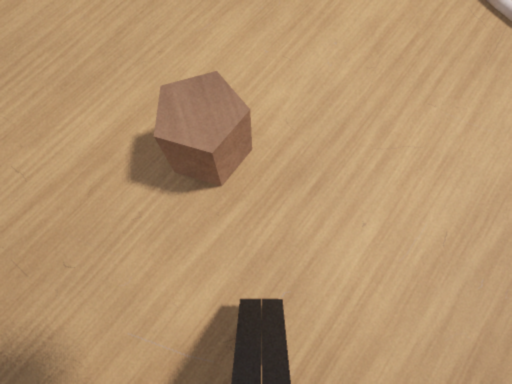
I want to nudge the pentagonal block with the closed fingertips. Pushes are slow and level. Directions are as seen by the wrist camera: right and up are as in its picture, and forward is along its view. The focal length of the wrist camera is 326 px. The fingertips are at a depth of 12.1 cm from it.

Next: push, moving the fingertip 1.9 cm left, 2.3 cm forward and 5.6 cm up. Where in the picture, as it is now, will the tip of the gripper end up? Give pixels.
[216, 167]

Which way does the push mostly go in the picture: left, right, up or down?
up

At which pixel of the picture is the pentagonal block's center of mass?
[205, 131]

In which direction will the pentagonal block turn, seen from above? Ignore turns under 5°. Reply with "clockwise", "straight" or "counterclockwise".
straight

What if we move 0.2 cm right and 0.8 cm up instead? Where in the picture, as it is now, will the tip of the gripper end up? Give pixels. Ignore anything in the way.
[266, 293]

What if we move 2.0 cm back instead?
[262, 338]
